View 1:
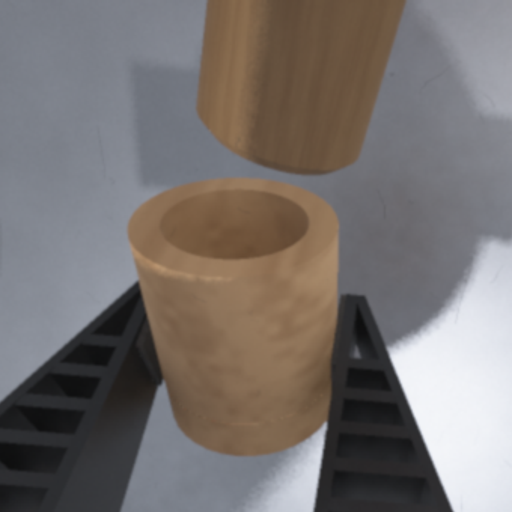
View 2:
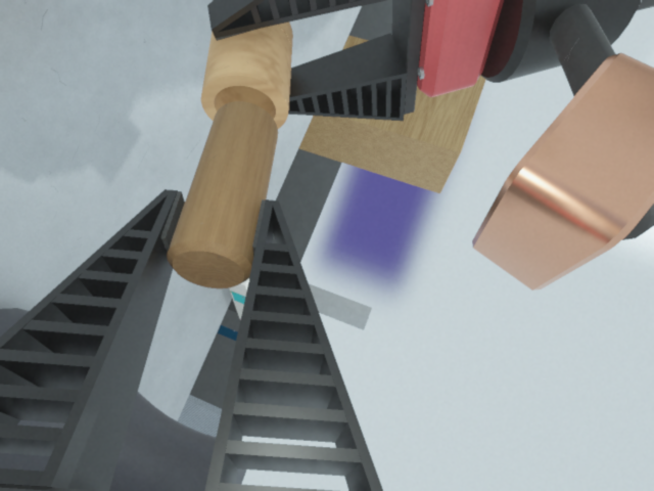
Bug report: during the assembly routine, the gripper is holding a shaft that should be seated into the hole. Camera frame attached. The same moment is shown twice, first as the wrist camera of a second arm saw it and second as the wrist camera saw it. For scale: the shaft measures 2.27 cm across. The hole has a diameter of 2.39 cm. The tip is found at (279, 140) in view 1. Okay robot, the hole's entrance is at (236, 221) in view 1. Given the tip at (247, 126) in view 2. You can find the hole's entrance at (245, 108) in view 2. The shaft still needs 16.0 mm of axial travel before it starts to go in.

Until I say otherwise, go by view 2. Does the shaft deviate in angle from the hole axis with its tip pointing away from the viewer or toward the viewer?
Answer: Away
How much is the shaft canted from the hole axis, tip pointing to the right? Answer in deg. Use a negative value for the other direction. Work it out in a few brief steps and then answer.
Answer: Tip at (247, 126)
50 mm back along its center line: (217, 238)
If it were straight, that would be at (232, 258)
The difference has a component of 16.8 px to the left
At about 3.48 px/mm, that's 16.8 / 3.48 = 4.8 mm
Its rear end leans asin(4.8 / 50) = 6° that way, so its tip points to the right
Answer: 6
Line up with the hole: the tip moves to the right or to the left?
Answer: Left
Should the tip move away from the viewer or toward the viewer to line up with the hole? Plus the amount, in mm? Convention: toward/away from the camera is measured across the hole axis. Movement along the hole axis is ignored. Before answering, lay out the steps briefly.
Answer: View 2: tip at (247, 126), hole at (245, 108)
View 1: tip at (279, 140), hole at (236, 221)
Let g be the gap along the axis, d the offset away from view 2's camera, and s the offset to the right in view 2
s ≈ 1.3 mm
In view 2 it looks 5.8 mm out along the axis: 0.77 g + 0.64 d = 5.8
In view 1 it looks 7.0 mm across the axis (right is positive): -0.77 d - 0.63 s = 7.0
Solving: g = 16.0 mm, d = -10.2 mm
Answer: 10.2 mm away
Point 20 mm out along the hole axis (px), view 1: (222, 93)
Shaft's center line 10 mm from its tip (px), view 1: (294, 66)
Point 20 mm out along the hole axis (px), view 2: (240, 151)
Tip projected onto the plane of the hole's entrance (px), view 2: (251, 90)
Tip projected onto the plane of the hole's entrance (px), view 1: (284, 241)
